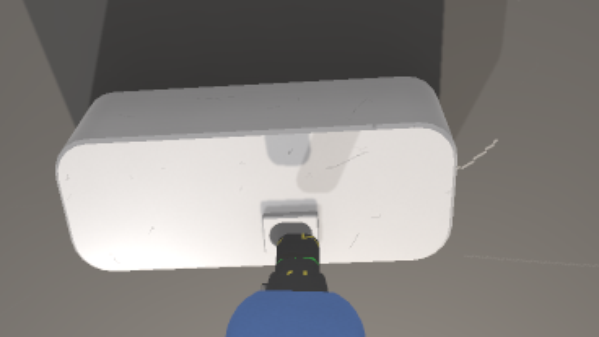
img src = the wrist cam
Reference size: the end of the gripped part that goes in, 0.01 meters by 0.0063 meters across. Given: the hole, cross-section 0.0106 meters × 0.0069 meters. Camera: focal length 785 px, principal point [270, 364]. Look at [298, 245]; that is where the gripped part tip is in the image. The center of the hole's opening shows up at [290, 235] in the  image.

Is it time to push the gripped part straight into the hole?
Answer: No. Tilt the gripped part's tail end 2.1° farther from the camera, pivoting on its tip. Roll it 4.1° counterclockwise, as seen from its tail end. Shift the gripped part 1.9 mm left and 2.1 mm farther from the camera. Then guide it straight in.
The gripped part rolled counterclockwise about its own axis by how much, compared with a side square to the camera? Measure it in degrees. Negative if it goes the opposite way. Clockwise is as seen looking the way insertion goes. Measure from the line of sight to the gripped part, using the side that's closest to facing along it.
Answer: 0.0
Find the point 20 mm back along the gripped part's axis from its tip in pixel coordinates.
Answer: [297, 286]
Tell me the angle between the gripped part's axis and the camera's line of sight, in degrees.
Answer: 26.5
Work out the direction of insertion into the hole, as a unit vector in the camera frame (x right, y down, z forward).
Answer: [0.04, -0.61, 0.79]
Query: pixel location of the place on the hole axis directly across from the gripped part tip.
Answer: [290, 252]
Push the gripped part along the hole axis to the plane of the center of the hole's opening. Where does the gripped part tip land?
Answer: [298, 227]
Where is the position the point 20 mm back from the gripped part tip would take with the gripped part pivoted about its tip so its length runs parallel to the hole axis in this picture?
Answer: [296, 289]
